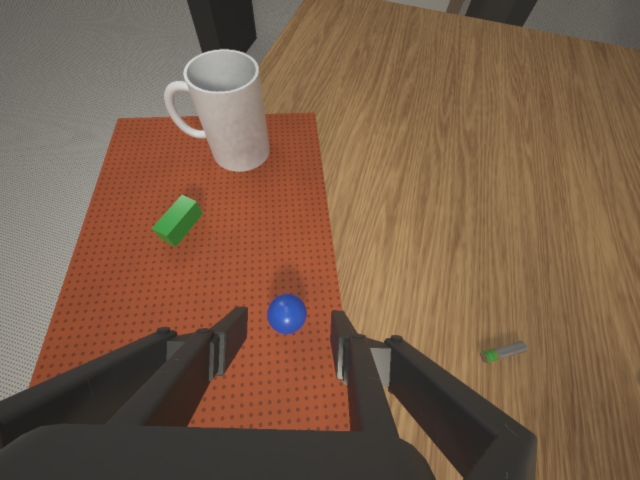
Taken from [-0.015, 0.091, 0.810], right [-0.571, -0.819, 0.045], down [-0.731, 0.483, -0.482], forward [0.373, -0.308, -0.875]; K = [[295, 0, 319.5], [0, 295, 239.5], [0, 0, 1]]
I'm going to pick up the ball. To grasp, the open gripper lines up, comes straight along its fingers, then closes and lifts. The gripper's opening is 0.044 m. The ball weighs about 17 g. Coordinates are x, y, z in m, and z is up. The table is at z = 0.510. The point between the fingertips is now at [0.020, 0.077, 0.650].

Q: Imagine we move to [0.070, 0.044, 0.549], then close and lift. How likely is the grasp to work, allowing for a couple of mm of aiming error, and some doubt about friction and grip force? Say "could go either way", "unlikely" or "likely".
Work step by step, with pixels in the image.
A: Open fingertips: [272, 283] and [320, 285]
Their height above the table: 0.039 m
Way in: clear.
Between the pads: nothing. They close 0.004 m to the side of it.
Answer: unlikely

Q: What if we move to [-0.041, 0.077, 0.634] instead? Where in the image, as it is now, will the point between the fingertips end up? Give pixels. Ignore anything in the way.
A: [356, 434]

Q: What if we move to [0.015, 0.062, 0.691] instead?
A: [322, 291]

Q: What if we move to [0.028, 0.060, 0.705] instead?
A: [310, 251]

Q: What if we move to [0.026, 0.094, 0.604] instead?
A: [265, 347]
